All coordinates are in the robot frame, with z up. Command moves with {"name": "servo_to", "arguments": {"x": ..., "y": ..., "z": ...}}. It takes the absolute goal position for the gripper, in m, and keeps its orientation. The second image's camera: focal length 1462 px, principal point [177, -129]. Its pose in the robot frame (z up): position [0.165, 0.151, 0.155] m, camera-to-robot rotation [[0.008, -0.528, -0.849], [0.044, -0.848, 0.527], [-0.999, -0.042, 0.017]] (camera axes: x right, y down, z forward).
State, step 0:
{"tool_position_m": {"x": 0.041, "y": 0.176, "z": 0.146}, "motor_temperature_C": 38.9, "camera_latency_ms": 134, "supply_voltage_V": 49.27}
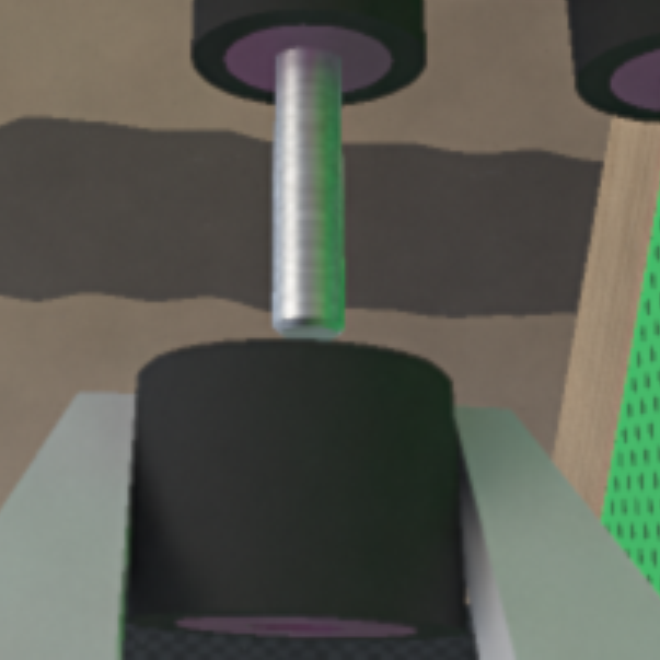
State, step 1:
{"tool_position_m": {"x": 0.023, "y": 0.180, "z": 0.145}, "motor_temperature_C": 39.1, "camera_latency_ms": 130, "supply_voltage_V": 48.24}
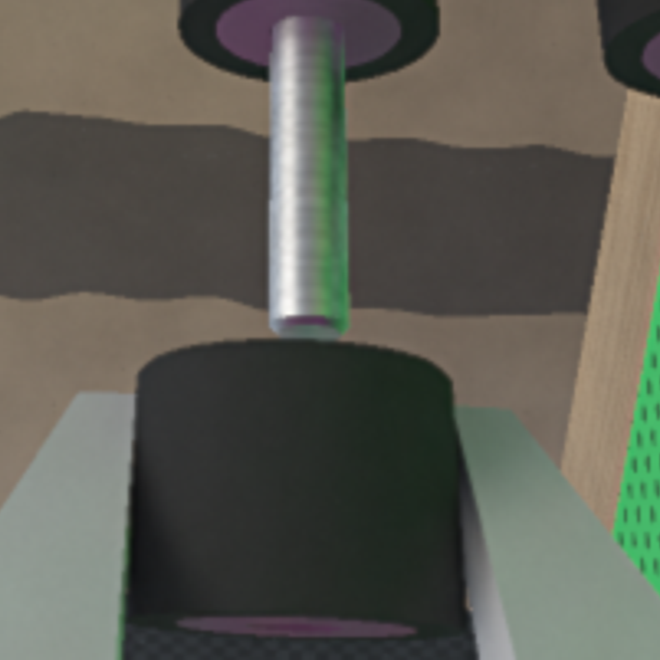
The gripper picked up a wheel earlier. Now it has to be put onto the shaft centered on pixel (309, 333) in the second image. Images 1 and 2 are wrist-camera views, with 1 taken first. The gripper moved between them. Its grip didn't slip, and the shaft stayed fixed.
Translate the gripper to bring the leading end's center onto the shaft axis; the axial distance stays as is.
{"name": "servo_to", "arguments": {"x": 0.015, "y": 0.180, "z": 0.143}}
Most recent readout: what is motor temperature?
39.1 C
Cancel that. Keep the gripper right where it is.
{"name": "servo_to", "arguments": {"x": 0.023, "y": 0.180, "z": 0.145}}
